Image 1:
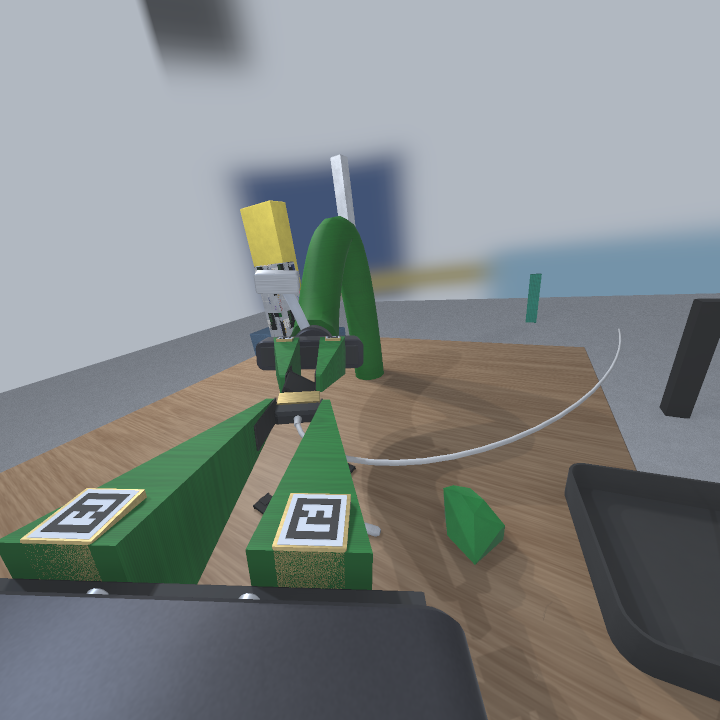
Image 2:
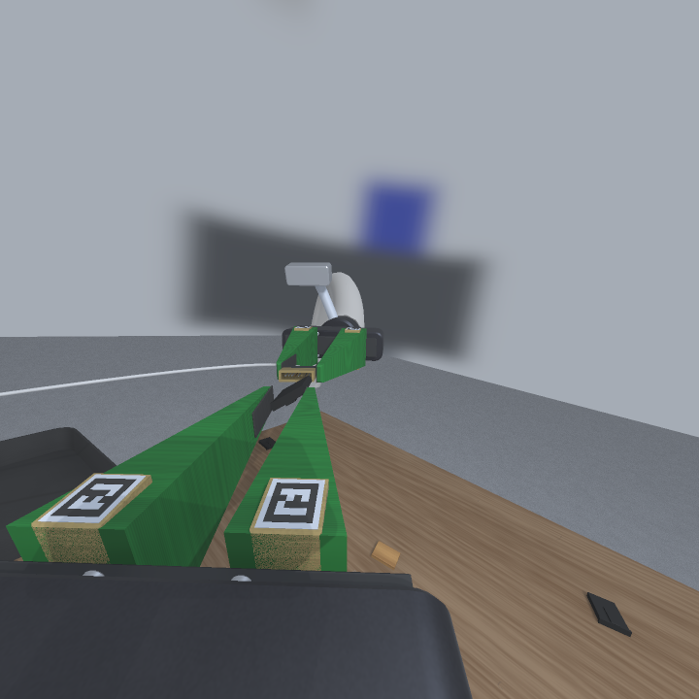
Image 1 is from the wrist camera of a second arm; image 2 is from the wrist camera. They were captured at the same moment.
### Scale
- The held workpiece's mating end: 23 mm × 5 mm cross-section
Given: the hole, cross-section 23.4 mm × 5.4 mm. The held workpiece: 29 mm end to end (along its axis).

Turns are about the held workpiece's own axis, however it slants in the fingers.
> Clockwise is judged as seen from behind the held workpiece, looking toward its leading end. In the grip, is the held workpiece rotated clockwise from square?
No
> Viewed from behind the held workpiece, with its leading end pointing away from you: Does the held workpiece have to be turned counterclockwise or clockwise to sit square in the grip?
Clockwise
